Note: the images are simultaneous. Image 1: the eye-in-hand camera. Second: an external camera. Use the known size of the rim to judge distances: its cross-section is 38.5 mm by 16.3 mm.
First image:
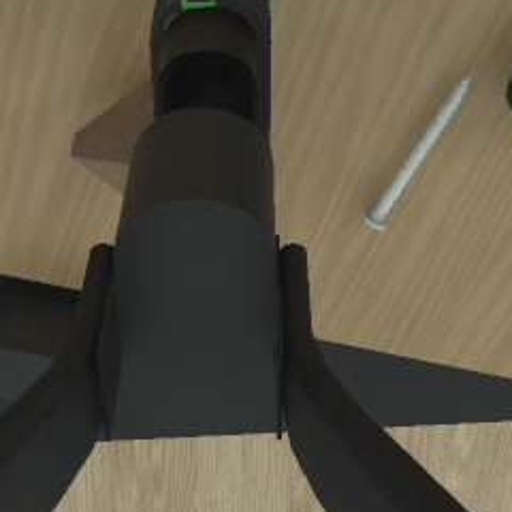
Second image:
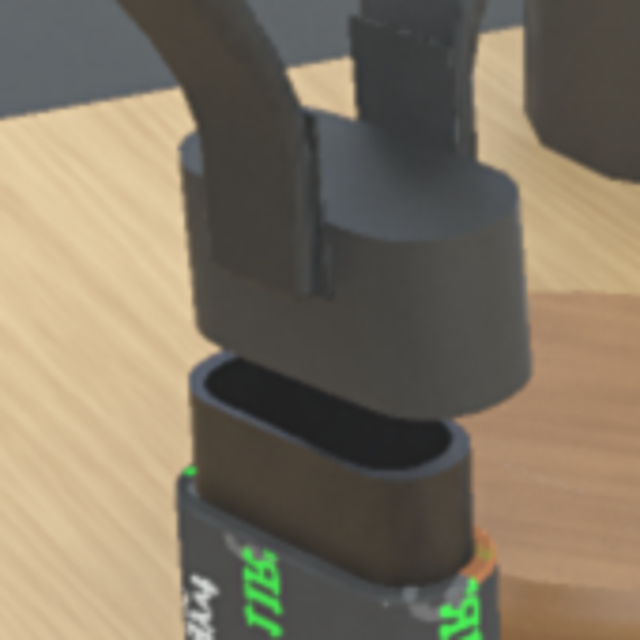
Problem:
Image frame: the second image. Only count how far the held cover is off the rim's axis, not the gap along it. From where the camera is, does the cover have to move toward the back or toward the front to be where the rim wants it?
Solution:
back
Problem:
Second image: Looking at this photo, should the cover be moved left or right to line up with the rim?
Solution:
It should be moved left.
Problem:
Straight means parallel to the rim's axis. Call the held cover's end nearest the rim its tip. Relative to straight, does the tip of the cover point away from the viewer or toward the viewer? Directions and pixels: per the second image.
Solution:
toward
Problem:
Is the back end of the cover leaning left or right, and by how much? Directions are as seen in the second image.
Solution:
Left, 2°
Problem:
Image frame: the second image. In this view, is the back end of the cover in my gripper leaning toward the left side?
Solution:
Yes
